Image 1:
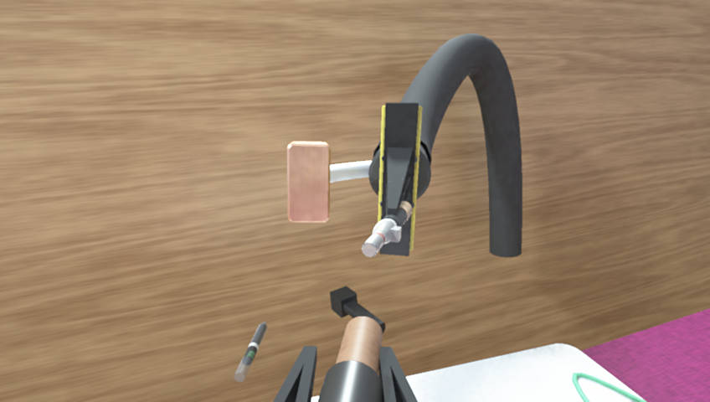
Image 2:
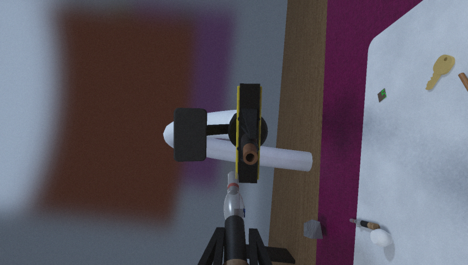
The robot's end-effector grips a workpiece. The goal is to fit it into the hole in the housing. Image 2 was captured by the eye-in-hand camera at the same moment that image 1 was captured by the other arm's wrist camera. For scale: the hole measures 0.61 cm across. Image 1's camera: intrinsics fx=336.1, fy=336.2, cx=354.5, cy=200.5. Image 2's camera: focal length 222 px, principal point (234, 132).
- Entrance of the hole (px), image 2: (250, 157)
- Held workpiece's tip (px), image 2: (233, 175)
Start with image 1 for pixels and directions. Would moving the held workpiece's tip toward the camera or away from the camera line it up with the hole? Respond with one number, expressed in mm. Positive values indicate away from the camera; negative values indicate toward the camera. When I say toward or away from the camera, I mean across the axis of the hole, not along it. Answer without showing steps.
10.0
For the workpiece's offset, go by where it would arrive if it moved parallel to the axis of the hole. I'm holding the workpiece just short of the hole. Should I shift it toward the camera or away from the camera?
I should shift it away from the camera.
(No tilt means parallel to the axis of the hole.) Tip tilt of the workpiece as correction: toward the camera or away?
As correction, the tip should be tilted 2° away from the camera.
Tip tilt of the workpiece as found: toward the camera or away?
As found, the tip is tilted 2° toward the camera.
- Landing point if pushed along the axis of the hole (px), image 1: (356, 297)
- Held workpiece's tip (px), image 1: (369, 249)
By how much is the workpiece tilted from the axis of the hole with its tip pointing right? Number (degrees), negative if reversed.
-10
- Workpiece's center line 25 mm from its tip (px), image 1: (385, 230)
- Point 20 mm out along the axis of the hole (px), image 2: (251, 170)
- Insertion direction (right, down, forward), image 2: [0.04, -0.26, 0.96]
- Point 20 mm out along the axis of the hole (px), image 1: (371, 294)
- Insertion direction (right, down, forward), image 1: [-0.15, 0.26, -0.95]
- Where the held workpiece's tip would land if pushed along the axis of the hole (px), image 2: (234, 154)
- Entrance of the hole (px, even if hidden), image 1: (363, 332)
